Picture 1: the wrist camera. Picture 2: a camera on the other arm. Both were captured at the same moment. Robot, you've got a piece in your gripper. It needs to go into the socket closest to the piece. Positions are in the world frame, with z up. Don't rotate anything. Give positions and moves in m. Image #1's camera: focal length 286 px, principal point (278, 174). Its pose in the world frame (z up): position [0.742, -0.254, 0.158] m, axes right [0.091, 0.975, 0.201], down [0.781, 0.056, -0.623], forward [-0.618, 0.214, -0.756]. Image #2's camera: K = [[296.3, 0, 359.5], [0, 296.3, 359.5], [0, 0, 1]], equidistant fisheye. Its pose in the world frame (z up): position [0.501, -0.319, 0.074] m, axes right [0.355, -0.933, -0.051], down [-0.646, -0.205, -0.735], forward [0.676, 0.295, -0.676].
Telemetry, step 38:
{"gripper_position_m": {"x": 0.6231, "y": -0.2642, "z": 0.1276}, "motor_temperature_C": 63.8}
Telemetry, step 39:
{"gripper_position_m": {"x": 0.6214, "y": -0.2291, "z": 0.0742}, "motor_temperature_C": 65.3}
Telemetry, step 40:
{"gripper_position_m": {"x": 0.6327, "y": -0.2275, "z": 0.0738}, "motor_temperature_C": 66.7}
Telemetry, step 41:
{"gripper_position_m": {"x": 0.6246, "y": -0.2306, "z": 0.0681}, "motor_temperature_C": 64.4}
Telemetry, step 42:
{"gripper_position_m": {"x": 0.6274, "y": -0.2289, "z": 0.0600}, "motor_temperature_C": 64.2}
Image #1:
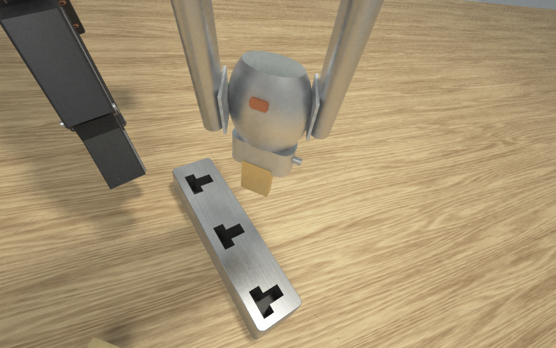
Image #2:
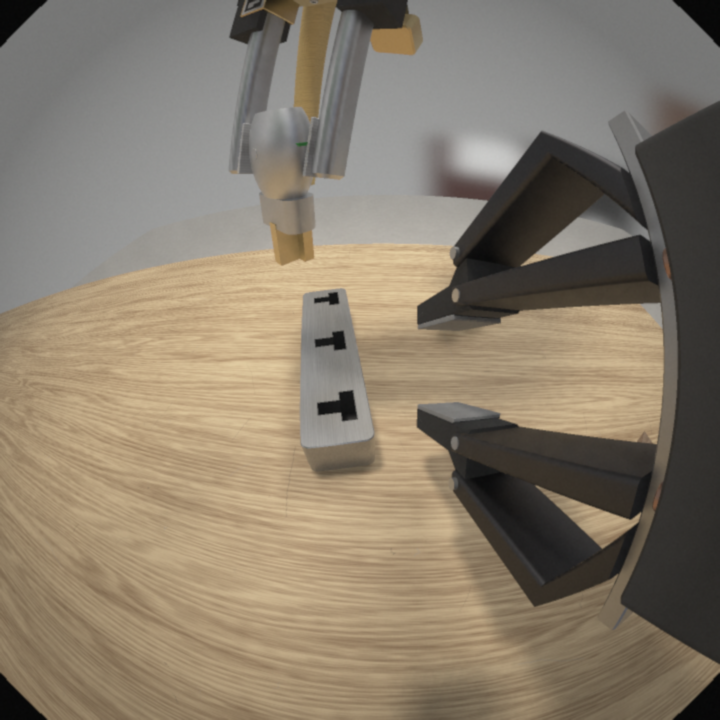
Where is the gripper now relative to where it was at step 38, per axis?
{"x": 0.0043, "y": 0.0353, "z": -0.0676}

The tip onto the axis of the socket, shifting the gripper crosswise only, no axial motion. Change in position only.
{"x": 0.0052, "y": -0.0138, "z": 0.0000}

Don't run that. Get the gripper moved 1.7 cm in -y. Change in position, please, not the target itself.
{"x": 0.0000, "y": -0.0170, "z": 0.0000}

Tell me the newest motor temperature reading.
64.2 C
